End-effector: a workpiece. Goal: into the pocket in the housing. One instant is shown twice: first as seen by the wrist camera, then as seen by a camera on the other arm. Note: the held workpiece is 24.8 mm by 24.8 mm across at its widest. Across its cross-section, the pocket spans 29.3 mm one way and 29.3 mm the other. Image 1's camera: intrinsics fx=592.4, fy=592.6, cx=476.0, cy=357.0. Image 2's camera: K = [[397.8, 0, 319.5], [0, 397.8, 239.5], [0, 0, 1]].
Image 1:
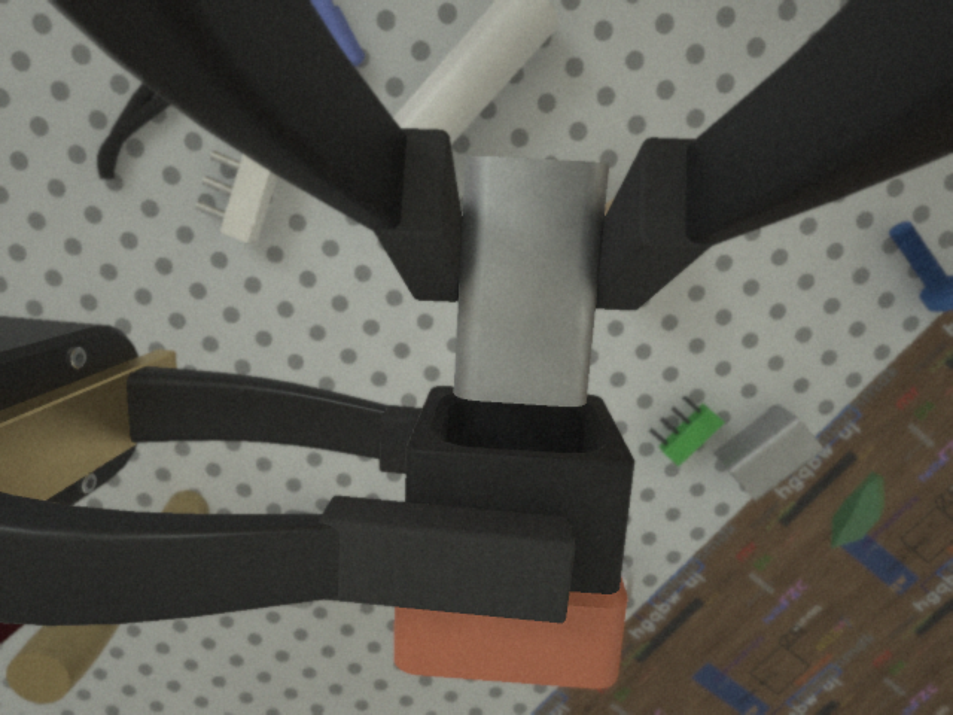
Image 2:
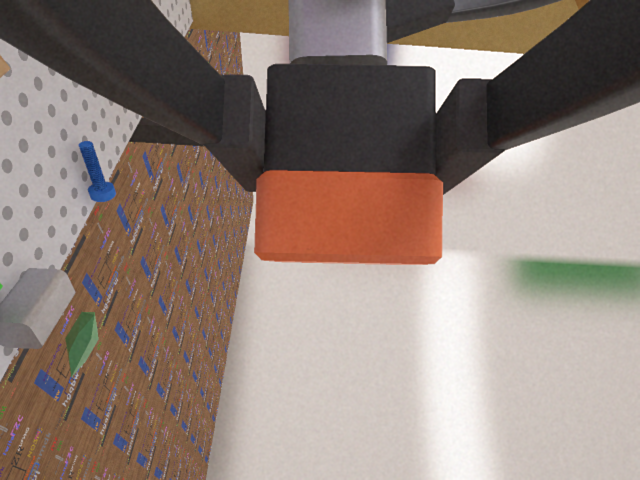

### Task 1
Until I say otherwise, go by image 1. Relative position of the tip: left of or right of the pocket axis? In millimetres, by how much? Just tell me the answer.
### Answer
Left, 0.2 mm
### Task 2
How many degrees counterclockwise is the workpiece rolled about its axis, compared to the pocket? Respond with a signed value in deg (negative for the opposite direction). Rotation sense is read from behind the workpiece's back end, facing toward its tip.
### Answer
0
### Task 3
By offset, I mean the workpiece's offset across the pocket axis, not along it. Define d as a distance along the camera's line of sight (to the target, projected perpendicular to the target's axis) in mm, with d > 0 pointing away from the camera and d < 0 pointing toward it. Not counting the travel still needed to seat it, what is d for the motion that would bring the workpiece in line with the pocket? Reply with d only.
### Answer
-2.8
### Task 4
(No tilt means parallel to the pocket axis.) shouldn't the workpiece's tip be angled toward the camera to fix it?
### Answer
no
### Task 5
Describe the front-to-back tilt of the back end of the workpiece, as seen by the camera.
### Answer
Leaning away from the camera
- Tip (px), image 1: [518, 386]
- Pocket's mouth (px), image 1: [517, 417]
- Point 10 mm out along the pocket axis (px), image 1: [521, 368]
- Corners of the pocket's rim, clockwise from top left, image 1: [450, 391], [583, 399], [604, 451], [435, 441]
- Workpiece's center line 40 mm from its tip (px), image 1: [533, 178]
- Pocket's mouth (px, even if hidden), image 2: [347, 99]
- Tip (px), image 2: [337, 79]
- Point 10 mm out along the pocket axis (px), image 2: [348, 64]
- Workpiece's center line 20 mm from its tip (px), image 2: [335, 9]
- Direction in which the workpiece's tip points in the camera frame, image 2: [0.02, 1.00, -0.07]
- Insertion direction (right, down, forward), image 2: [-0.02, 1.00, -0.07]
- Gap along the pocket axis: 5.6 mm
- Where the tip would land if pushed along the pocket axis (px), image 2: [336, 99]
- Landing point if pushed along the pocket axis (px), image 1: [517, 413]
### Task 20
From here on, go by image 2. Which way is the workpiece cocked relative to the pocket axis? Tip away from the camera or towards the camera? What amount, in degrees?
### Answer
0°
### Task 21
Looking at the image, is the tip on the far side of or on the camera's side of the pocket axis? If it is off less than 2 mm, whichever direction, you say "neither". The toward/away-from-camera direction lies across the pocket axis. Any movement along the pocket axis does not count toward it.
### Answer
neither
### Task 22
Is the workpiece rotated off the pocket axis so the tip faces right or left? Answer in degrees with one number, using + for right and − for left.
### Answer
+2
